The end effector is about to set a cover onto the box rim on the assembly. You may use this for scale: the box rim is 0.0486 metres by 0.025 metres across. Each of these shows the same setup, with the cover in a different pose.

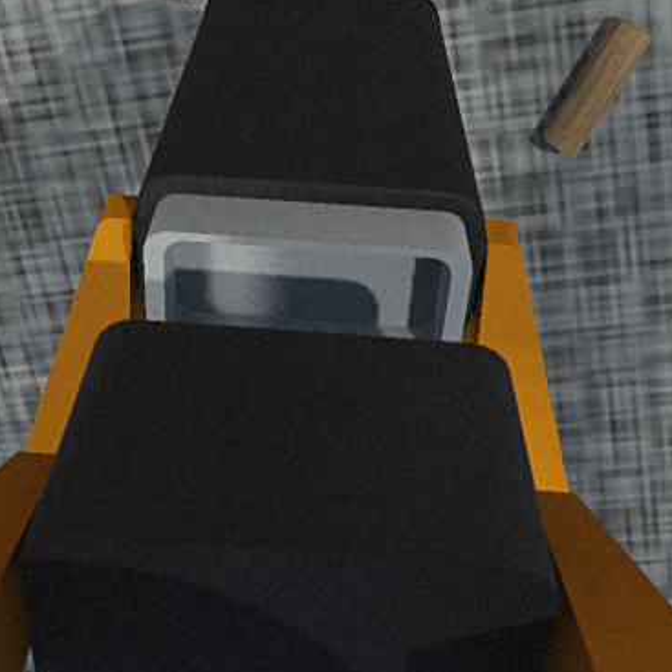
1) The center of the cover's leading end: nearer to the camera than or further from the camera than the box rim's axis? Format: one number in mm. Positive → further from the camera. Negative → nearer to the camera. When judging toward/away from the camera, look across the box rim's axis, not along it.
0.0
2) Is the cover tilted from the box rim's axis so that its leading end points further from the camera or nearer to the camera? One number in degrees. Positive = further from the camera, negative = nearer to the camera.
0.0
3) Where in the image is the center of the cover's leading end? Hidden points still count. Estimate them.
(297, 412)

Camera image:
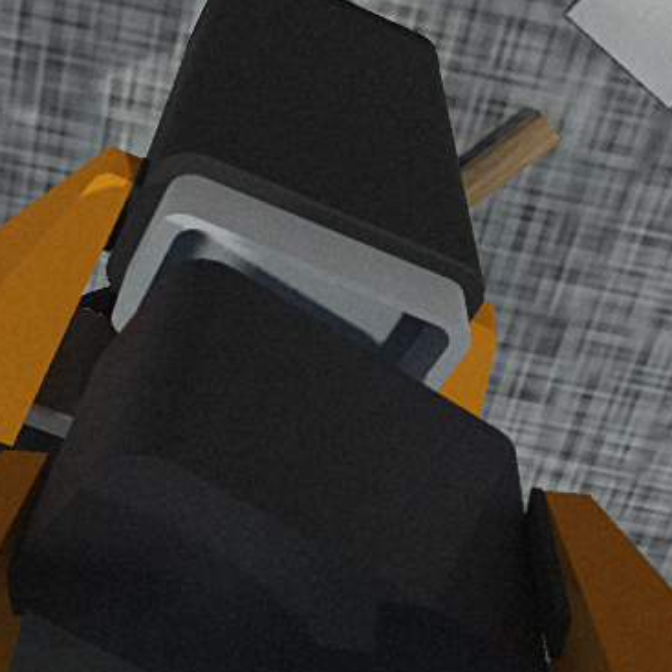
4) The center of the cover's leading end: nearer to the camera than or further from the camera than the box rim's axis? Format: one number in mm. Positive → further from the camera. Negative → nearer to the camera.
+1.4
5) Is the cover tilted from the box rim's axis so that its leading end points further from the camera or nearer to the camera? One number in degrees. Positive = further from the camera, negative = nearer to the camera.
+1.4
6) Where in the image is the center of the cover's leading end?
(304, 414)

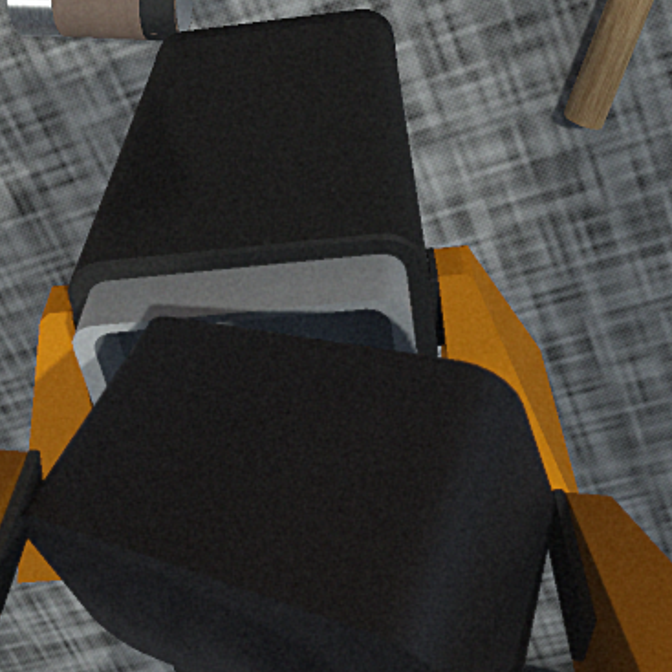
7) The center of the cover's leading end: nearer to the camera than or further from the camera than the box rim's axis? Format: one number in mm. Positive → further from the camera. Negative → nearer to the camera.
-7.6
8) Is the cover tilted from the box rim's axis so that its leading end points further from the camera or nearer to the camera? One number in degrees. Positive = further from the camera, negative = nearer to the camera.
-12.1
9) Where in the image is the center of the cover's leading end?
(336, 411)

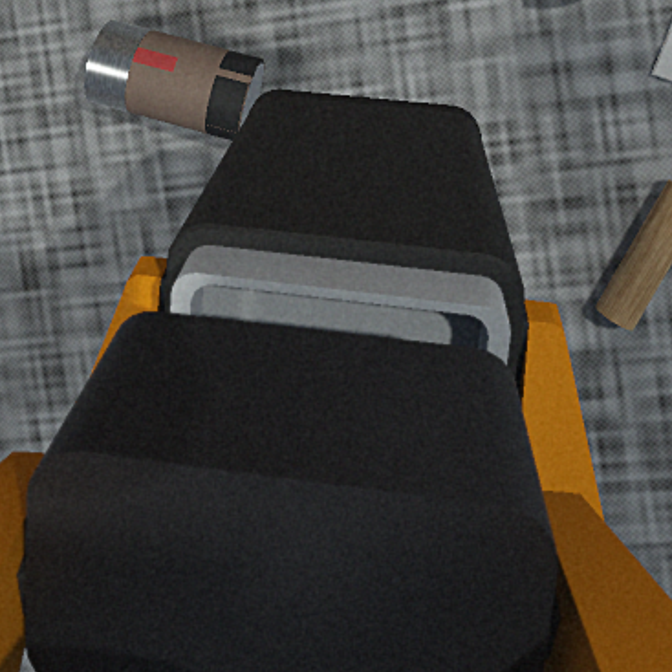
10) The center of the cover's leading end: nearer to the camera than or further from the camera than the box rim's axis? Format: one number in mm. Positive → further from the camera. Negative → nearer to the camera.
+2.1
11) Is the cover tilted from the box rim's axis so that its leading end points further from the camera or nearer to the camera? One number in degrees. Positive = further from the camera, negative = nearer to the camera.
+0.8
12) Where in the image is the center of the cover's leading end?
(305, 428)

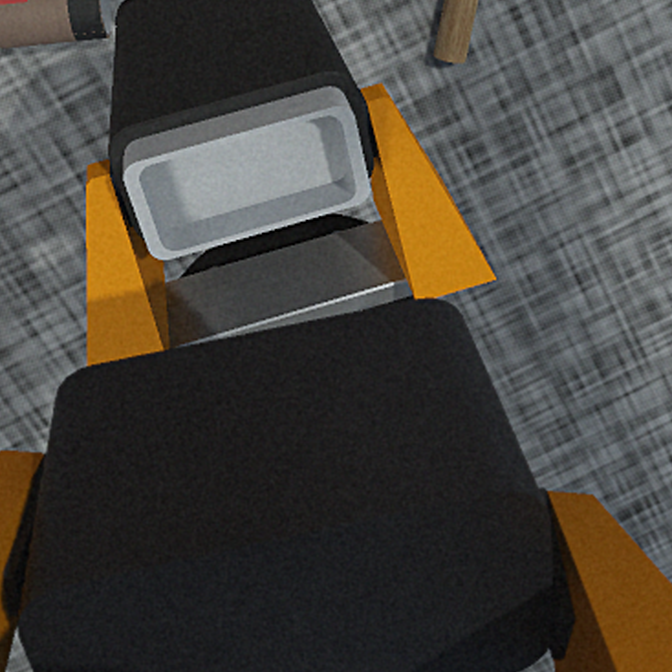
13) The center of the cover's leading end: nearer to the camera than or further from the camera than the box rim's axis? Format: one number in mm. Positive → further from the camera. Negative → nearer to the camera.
-8.6
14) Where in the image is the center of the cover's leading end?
(274, 414)
